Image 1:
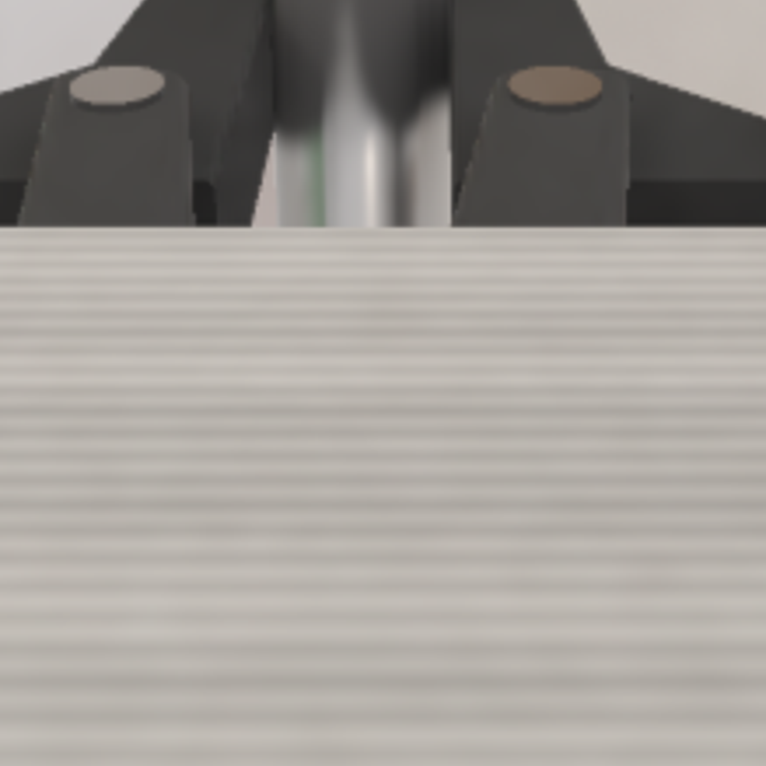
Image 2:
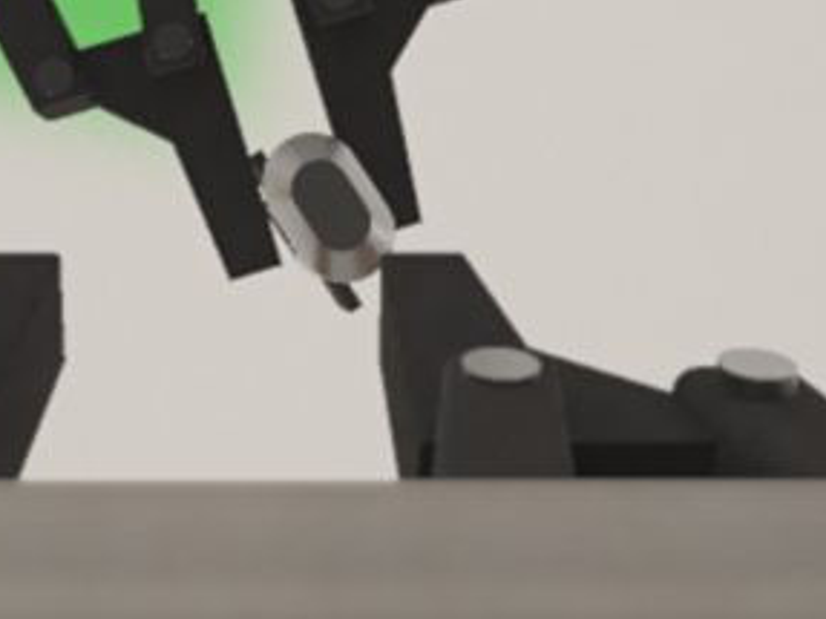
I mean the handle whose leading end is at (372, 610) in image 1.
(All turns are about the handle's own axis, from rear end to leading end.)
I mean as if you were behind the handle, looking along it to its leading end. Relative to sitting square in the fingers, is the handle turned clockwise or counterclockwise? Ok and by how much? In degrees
clockwise, 16 deg
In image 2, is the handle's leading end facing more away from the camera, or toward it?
toward
